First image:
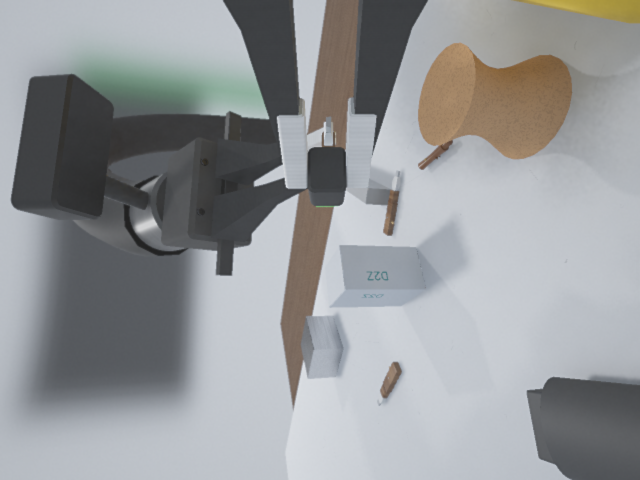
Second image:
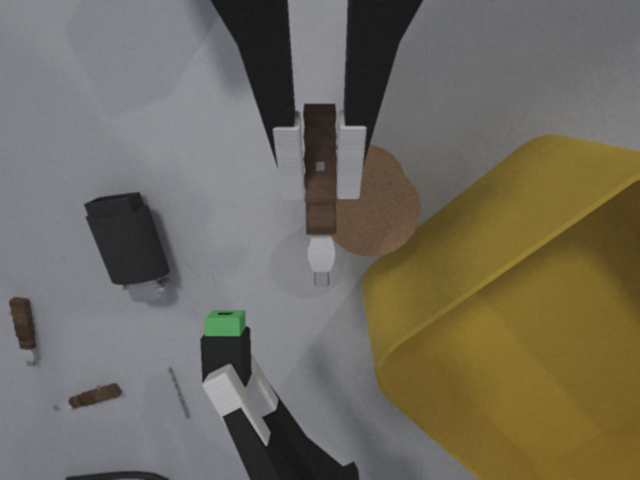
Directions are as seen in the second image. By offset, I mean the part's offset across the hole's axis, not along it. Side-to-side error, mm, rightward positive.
31.9 mm
